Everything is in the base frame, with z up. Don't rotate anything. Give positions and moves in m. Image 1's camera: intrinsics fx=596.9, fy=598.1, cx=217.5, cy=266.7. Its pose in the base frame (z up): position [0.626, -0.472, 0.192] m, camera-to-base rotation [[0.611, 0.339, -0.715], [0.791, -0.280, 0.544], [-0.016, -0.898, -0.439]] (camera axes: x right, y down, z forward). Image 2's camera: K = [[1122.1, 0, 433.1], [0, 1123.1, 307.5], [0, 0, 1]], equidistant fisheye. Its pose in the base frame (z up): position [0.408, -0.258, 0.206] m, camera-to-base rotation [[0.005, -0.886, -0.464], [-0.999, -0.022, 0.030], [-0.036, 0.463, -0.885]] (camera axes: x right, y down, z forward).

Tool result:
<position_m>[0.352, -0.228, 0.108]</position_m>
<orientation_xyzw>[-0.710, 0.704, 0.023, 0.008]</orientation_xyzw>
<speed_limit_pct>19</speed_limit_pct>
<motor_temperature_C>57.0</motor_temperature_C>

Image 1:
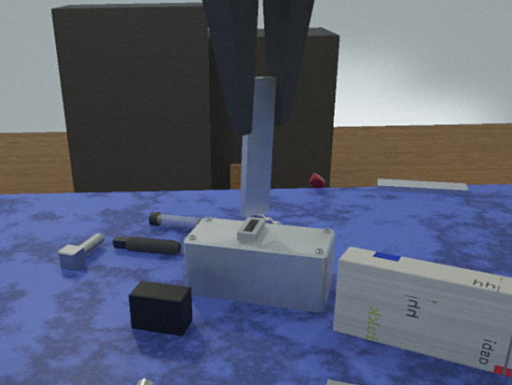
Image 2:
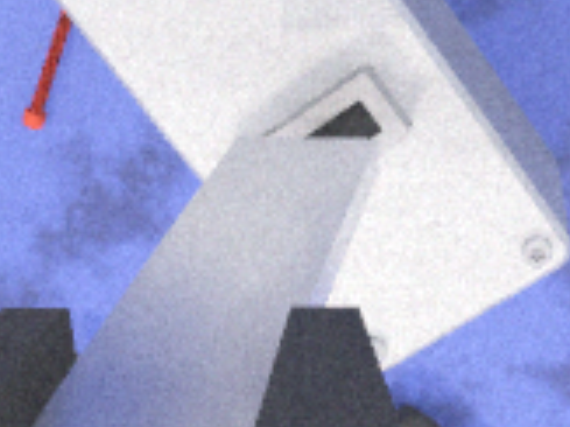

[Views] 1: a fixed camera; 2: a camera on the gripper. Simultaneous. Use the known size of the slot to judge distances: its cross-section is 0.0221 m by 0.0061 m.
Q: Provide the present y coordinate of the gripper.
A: -0.228 m
